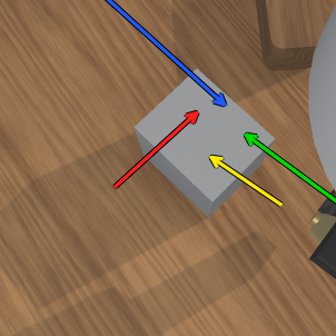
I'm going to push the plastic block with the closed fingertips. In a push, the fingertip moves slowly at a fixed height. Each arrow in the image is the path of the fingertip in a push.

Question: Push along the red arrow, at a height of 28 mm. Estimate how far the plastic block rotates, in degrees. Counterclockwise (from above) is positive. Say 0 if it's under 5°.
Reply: -39
